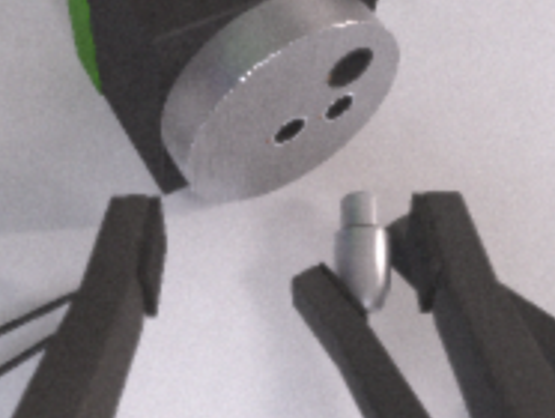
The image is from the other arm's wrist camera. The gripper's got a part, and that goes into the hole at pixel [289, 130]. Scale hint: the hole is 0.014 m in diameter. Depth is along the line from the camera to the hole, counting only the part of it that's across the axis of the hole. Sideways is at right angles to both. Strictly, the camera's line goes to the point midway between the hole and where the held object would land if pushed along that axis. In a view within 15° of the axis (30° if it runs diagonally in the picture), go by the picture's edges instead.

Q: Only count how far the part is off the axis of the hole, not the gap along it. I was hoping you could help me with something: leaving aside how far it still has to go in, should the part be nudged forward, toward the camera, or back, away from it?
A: back

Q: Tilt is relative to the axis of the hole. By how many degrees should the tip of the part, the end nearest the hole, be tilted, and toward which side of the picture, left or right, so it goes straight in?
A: 32.8° to the left

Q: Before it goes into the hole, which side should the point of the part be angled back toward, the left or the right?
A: It should be angled back toward the left.
